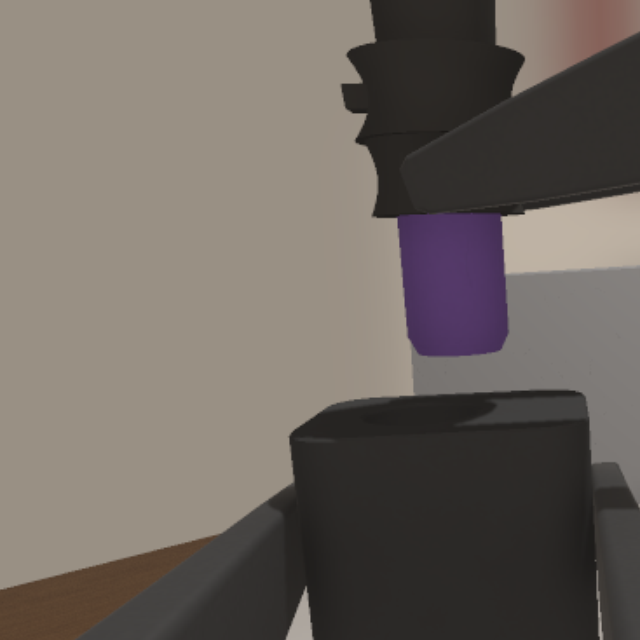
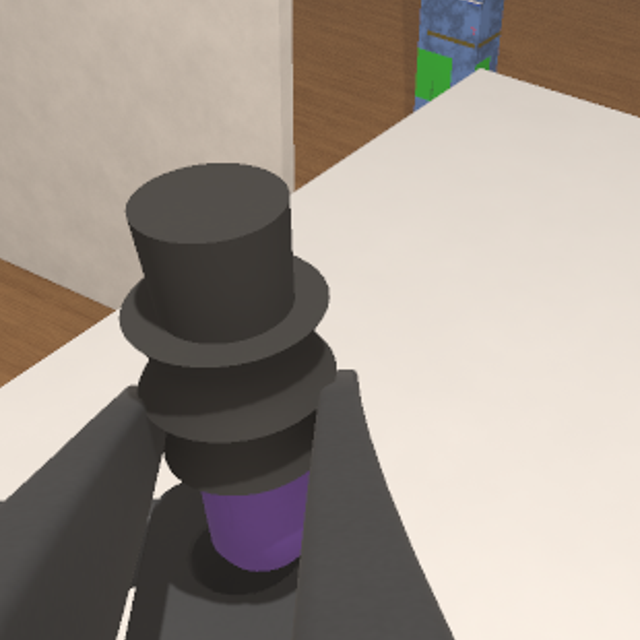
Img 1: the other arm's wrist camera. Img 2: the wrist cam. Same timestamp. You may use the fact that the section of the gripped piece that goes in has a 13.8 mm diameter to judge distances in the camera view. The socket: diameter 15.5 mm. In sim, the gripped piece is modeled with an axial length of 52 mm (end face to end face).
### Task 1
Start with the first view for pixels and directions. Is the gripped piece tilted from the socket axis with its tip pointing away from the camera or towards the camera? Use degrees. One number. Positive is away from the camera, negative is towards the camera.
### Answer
0
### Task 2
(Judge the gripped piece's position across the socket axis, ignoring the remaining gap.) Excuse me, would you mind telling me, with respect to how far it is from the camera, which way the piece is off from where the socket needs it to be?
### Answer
Too far from the camera
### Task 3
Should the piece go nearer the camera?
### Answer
Yes
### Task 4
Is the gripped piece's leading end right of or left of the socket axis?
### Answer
Right
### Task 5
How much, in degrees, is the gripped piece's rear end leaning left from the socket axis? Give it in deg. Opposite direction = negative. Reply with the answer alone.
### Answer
0
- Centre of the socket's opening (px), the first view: [422, 412]
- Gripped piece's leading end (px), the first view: [460, 351]
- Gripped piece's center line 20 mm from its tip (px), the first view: [449, 204]
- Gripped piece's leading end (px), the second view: [266, 537]
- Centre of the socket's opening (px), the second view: [247, 548]
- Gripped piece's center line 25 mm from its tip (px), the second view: [242, 395]
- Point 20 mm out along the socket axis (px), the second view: [227, 445]
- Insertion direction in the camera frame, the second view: [-0.02, 0.81, 0.59]
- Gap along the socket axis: 7.8 mm
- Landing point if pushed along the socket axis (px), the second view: [273, 575]
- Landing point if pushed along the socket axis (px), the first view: [464, 405]
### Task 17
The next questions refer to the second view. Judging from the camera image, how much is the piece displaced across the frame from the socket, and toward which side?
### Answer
2.8 mm toward the right
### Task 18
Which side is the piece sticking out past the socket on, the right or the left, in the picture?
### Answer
right
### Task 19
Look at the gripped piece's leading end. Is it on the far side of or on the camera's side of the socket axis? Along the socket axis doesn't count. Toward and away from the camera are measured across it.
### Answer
Camera's side
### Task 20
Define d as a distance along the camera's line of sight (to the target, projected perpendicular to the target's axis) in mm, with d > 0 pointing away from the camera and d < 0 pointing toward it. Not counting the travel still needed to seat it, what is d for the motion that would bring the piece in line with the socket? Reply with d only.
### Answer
5.9
